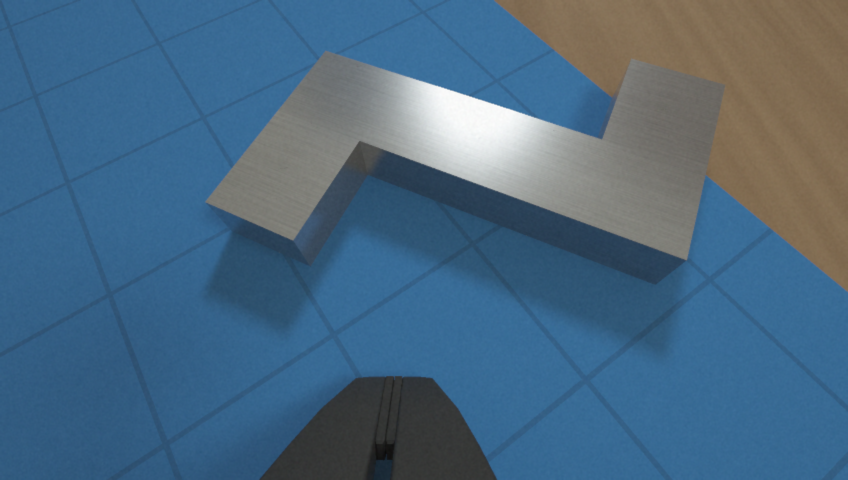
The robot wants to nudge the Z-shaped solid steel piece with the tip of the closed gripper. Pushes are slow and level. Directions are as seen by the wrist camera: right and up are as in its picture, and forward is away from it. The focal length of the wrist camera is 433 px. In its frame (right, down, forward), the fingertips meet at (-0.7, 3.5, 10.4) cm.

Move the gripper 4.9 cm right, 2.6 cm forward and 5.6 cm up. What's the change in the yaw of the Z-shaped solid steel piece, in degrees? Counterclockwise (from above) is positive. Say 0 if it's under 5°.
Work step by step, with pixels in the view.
The push goes from (394, 383) to (563, 170).
In the view, it goes mostly up.
The center of mass is at (477, 158). Projected to the push's height, it's at (476, 162).
The push's line passes right of the center of mass.
Pushing up, right of the center of mass, turns it counterclockwise.
Answer: 19
